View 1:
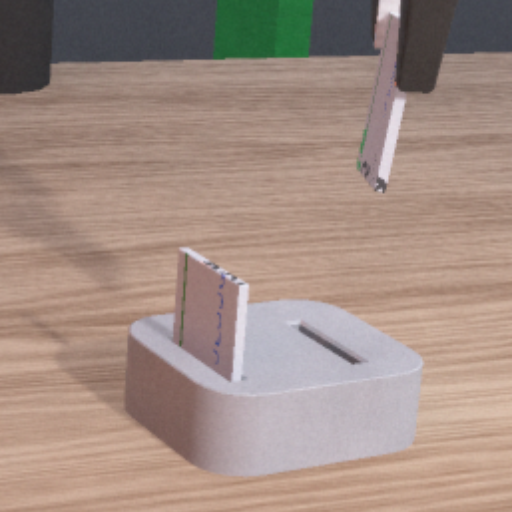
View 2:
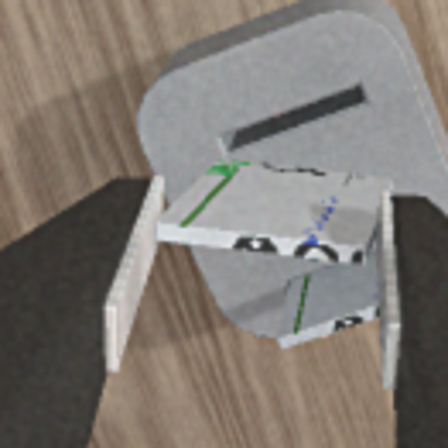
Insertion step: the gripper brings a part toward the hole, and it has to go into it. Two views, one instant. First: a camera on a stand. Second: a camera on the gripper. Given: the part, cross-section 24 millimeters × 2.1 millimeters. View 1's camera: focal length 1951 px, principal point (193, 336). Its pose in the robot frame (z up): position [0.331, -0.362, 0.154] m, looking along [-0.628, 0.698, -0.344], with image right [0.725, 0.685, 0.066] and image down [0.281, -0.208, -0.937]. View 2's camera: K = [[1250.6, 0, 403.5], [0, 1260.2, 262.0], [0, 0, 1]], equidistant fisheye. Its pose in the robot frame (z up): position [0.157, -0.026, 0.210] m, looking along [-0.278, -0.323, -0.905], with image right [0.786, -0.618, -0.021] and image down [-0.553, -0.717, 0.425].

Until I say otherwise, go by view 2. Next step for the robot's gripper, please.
Swing the part's rear end 6 deg to the right and 6 deg away from the viewer, pivoting on its leading end. Roll it 26 deg anticlockwise, as seen from its rear end. Move the part 4.3 mm to the left and 5.9 mm away from the viewer. Then slide it straight in.

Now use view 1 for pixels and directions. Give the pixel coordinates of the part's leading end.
(370, 180)

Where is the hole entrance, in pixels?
(325, 341)

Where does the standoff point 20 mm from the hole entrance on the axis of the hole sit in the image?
(334, 248)

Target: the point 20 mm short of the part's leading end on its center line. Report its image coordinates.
(391, 80)

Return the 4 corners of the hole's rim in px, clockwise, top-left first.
(288, 322), (299, 320), (365, 361), (353, 362)

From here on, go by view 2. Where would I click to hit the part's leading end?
(306, 176)

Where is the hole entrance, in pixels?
(292, 120)

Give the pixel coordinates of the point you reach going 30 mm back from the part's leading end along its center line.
(261, 239)

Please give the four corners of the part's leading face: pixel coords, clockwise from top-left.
(220, 158), (395, 178), (393, 193), (219, 173)

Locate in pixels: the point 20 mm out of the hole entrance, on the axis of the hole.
(278, 164)

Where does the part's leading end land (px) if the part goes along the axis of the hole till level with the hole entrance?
(326, 94)

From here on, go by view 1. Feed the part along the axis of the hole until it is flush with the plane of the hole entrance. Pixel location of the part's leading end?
(352, 351)
